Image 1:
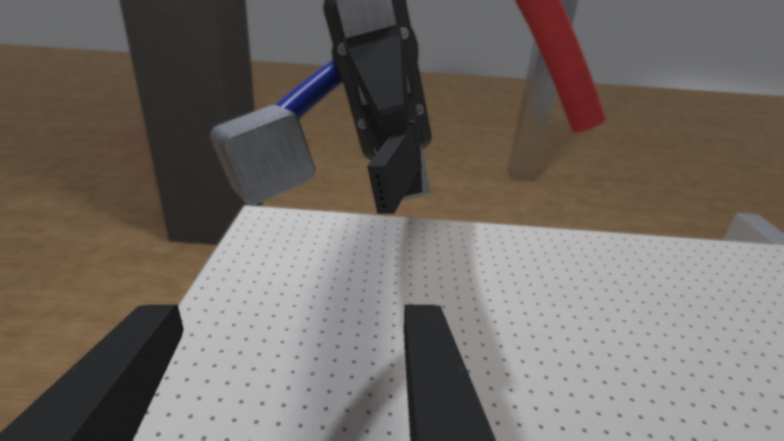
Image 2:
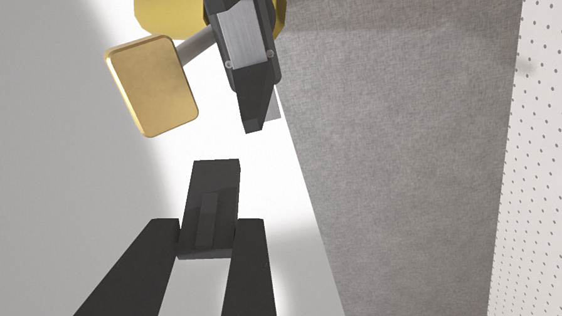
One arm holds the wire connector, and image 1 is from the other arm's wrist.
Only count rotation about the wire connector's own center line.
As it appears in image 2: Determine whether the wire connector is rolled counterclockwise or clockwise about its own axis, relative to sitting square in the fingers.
counterclockwise
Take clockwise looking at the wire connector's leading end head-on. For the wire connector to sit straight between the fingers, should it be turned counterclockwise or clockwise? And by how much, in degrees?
counterclockwise, 3°
